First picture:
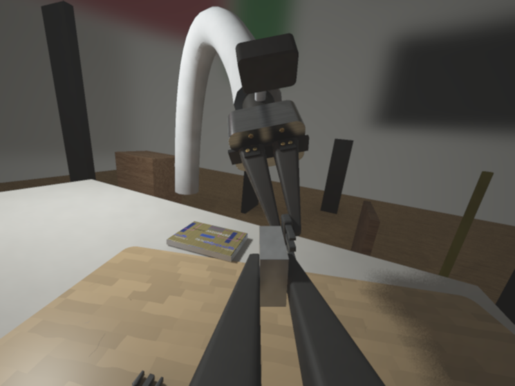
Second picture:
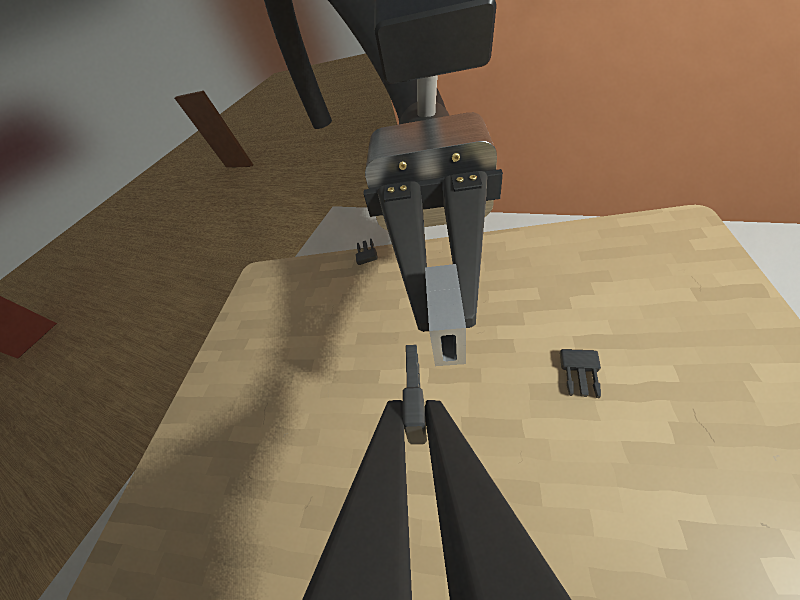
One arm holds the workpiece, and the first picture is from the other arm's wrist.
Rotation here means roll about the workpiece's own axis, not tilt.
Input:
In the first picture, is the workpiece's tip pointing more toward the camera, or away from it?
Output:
toward

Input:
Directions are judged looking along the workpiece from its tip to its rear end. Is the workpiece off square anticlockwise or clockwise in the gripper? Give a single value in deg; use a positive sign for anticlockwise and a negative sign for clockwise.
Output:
-7
